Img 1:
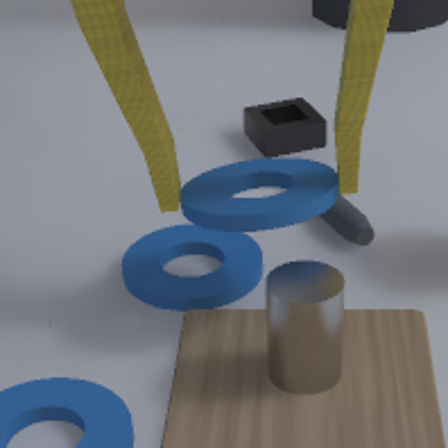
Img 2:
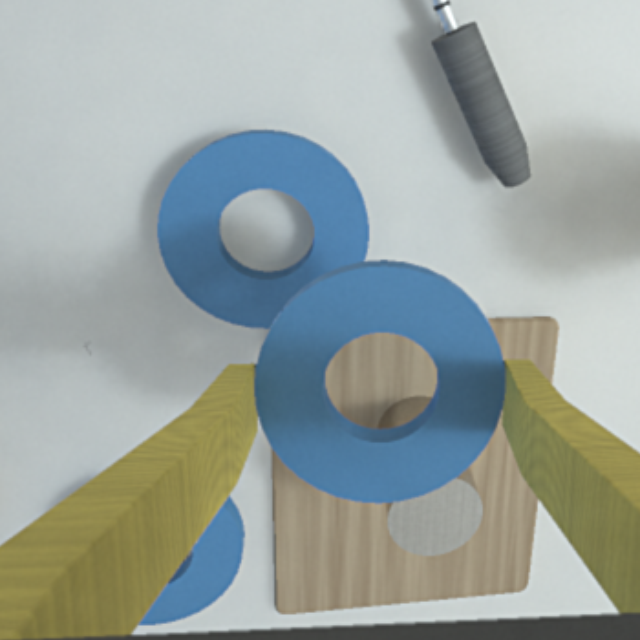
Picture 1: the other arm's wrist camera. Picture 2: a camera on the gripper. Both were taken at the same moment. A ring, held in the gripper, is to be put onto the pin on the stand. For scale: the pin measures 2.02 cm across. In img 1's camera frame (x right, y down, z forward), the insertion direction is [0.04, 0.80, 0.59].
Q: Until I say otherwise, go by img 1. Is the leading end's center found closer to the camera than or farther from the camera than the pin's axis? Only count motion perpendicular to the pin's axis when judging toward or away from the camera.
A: Farther
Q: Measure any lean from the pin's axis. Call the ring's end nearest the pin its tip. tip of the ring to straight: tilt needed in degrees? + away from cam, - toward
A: +8°
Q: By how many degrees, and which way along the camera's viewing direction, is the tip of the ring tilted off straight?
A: 8° toward the camera
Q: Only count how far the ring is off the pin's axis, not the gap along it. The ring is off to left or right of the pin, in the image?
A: Left
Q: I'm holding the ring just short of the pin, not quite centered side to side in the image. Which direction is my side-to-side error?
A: Leftward.
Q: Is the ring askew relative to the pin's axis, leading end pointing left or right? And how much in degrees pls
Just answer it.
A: 5 deg right
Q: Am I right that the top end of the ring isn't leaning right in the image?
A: Yes
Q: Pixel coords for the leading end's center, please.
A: [260, 200]
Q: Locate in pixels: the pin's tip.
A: [304, 281]
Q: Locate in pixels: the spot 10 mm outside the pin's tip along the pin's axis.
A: [305, 247]
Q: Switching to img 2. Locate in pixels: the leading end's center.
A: [381, 377]
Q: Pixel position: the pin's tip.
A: [435, 516]
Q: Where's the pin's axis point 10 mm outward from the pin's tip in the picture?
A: [444, 555]
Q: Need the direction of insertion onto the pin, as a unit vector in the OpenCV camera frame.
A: [-0.15, -0.28, 0.95]
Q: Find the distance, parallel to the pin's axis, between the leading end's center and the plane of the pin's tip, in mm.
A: 3.6 mm
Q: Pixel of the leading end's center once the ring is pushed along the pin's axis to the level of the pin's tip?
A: [379, 366]
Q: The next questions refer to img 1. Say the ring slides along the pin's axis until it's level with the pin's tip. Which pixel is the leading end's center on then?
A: [260, 212]
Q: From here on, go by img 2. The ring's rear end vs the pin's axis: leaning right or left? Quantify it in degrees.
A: 4 deg left
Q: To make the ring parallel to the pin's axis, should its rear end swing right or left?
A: Right
